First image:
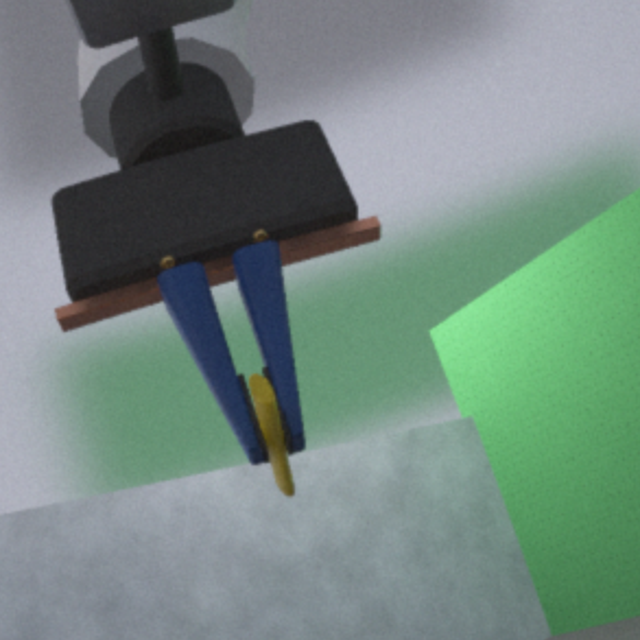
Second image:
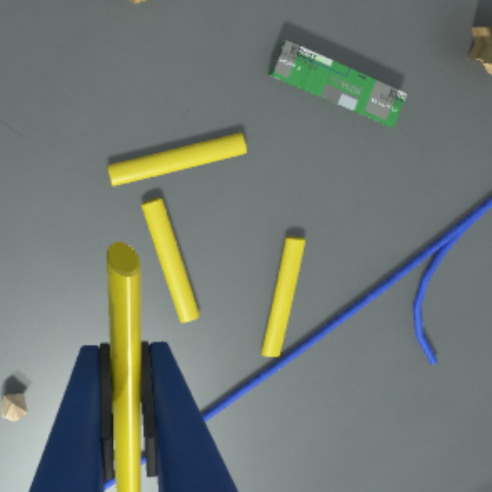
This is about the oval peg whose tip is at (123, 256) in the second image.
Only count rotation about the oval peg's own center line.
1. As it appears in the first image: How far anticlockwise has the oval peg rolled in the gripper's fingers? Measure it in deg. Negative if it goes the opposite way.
10.9
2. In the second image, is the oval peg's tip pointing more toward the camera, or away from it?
toward
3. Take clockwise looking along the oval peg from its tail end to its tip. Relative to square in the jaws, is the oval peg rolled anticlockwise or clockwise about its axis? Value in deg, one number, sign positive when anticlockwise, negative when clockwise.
-10.9
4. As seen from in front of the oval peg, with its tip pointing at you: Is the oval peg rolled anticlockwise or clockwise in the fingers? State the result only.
anticlockwise
